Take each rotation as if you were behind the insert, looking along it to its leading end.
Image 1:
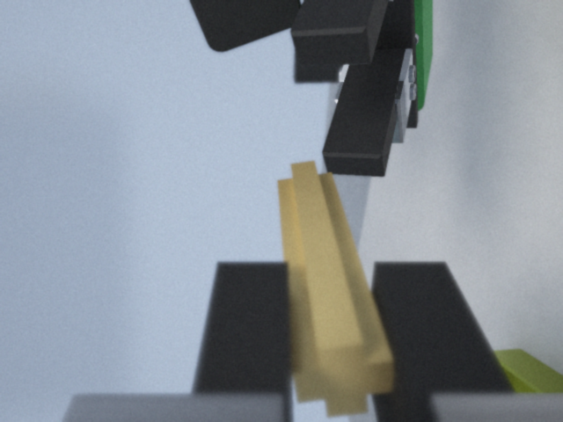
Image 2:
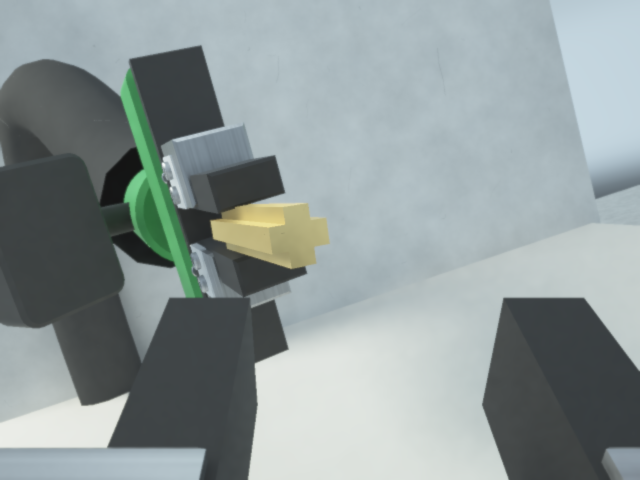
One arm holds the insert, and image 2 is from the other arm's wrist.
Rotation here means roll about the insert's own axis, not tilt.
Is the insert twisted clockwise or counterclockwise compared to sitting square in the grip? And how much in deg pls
8 deg counterclockwise
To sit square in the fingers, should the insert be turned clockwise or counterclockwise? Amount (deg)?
8 deg clockwise
